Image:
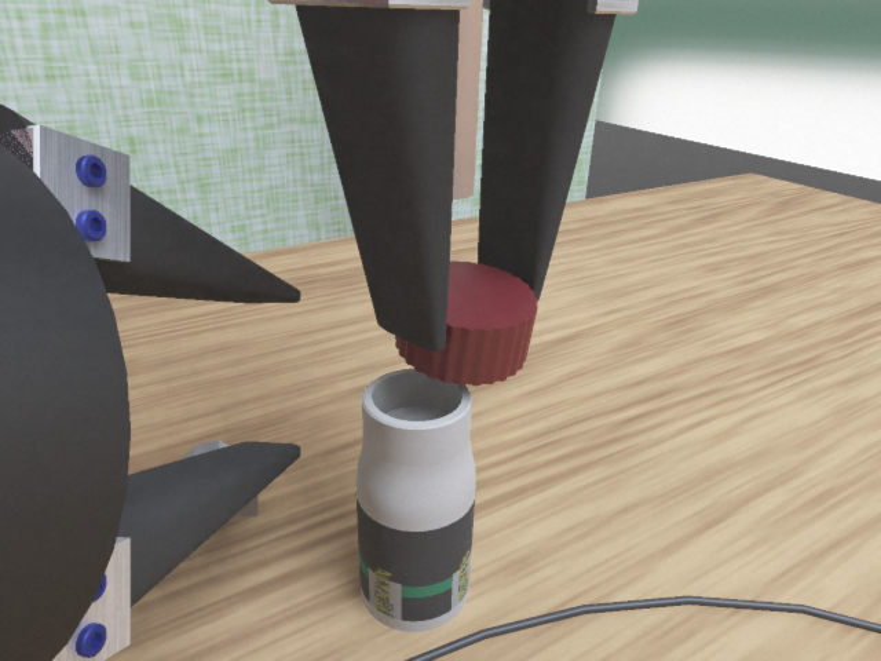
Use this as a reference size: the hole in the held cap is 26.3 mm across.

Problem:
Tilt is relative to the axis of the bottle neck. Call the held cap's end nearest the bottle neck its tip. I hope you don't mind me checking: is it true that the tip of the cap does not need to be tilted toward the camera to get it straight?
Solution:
No
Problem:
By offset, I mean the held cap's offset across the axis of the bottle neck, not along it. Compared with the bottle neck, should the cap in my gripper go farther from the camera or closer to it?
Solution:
It should go closer to the camera.
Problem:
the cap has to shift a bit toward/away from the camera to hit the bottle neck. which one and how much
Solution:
toward, 12 mm
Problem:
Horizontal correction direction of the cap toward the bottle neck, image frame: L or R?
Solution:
L
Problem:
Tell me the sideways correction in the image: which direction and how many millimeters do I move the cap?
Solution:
Left, 10 mm
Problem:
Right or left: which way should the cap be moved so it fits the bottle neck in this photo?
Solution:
left
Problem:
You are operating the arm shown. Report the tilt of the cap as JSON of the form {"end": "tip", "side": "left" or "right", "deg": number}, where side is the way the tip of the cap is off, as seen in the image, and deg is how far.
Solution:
{"end": "tip", "side": "left", "deg": 5}
